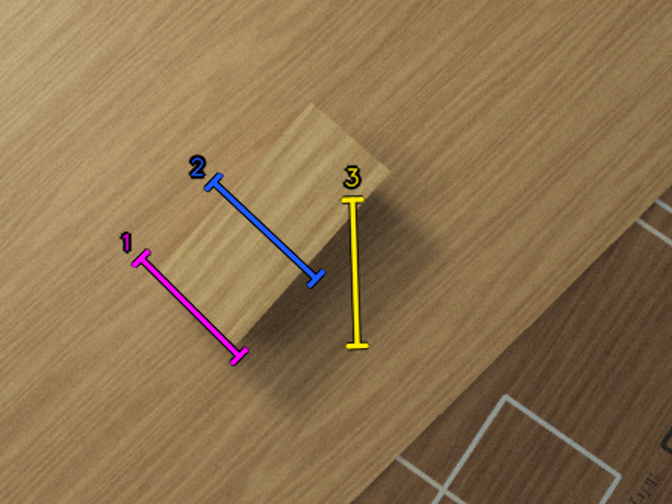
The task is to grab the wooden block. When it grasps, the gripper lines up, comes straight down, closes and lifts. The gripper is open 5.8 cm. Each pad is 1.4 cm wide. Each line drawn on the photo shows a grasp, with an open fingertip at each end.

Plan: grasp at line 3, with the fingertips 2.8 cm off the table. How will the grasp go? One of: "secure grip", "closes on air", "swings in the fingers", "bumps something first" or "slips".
bumps something first
